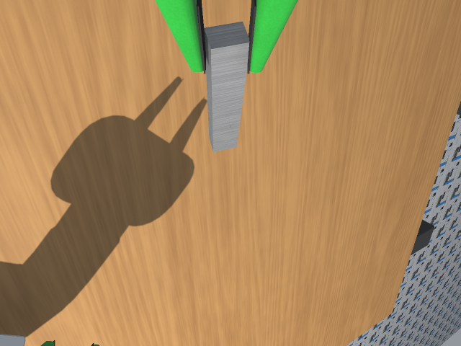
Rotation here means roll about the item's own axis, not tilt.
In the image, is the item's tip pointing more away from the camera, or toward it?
Away
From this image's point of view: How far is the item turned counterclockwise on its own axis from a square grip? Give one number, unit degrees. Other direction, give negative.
15
